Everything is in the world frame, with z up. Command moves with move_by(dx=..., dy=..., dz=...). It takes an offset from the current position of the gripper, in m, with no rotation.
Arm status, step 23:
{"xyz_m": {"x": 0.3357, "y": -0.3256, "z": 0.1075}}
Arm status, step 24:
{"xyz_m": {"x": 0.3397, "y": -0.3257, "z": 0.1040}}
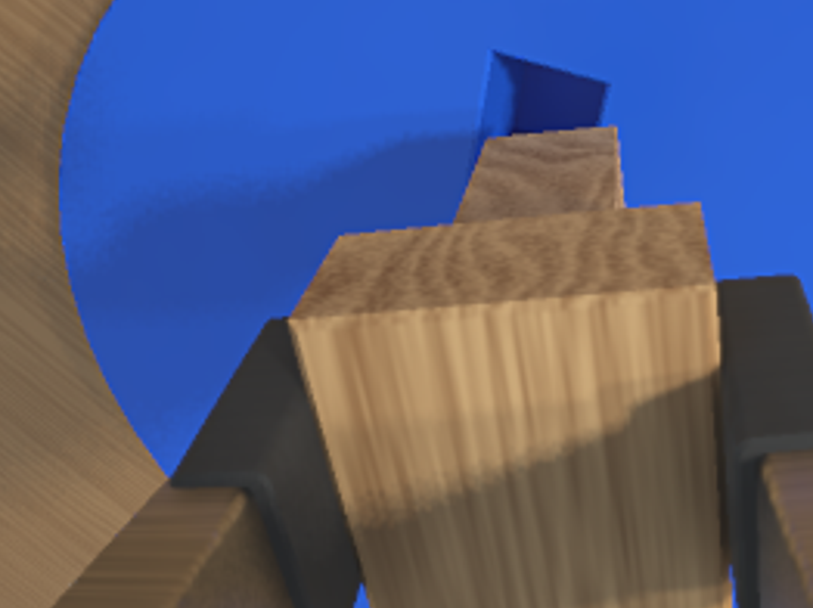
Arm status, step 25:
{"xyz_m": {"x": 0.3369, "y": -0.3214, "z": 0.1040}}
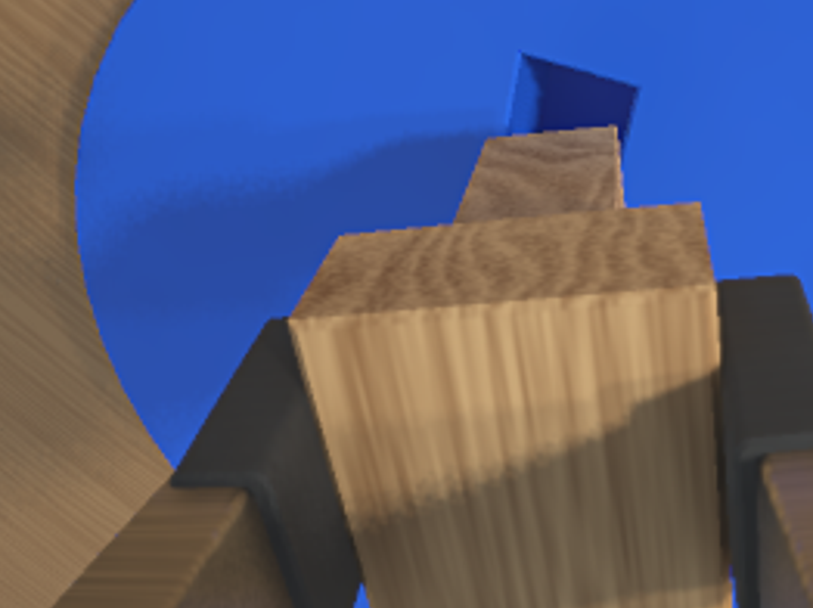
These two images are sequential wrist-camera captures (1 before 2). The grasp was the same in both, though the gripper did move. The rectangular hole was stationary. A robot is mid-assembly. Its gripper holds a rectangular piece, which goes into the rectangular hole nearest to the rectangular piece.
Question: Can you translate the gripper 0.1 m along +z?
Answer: move_by(dx=0.0000, dy=0.0000, dz=0.1000)

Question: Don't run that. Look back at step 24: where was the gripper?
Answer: {"x": 0.3397, "y": -0.3257, "z": 0.1040}
